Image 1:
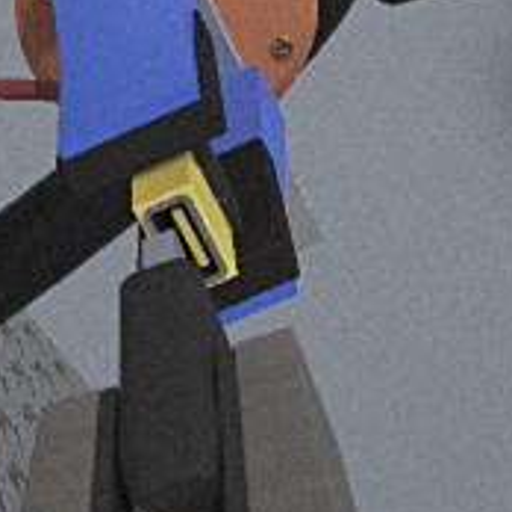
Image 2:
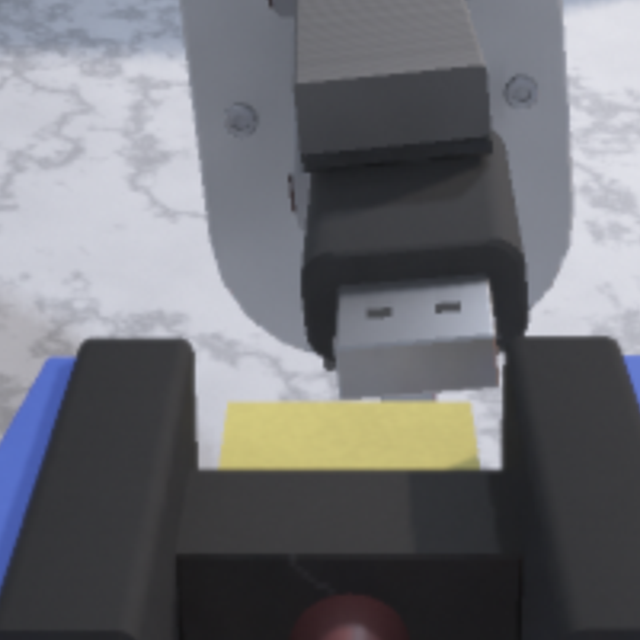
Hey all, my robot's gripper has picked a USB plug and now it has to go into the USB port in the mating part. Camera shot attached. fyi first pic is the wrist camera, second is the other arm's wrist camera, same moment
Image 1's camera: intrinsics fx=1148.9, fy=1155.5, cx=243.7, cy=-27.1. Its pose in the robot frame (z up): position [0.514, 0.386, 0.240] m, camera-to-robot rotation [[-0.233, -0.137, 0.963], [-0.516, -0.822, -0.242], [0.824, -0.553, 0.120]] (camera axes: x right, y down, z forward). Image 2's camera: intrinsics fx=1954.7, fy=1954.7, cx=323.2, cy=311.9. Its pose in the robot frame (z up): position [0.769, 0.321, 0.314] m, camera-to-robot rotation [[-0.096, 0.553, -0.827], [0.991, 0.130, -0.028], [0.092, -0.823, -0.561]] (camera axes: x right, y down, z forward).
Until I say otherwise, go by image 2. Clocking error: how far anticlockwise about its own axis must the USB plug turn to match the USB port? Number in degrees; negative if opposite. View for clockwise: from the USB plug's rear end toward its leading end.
+5.4
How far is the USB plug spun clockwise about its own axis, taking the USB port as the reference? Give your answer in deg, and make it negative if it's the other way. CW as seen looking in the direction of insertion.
+5.4
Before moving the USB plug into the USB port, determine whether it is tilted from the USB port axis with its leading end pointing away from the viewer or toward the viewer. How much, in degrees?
2.0° away
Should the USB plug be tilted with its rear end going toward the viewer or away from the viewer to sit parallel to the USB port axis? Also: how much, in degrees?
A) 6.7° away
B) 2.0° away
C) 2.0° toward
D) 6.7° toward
B
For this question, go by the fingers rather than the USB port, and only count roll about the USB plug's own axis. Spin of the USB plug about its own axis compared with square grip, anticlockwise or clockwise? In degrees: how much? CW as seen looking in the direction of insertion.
0.1° anticlockwise
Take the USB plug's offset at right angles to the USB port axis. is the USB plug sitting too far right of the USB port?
yes
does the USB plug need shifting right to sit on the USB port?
no
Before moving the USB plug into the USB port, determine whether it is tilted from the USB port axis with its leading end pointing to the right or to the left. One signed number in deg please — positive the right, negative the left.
-1.2
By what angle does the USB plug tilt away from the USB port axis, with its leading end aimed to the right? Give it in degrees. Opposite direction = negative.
-1.2
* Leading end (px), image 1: (173, 273)
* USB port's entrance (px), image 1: (185, 244)
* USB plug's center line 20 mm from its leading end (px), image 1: (182, 369)
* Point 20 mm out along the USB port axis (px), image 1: (191, 330)
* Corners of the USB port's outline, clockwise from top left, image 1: (148, 215), (183, 200), (221, 272), (187, 287)
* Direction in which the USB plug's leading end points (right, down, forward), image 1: [-0.11, -0.27, 0.96]
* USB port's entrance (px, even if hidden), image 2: (349, 458)
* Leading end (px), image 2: (417, 368)
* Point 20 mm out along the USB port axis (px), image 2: (348, 343)
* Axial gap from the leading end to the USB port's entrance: 14.7 mm
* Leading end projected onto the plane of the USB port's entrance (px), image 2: (424, 455)
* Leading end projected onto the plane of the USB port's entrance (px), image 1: (170, 214)
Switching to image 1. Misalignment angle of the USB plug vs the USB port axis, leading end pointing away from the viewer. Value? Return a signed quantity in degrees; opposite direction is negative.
+1.8
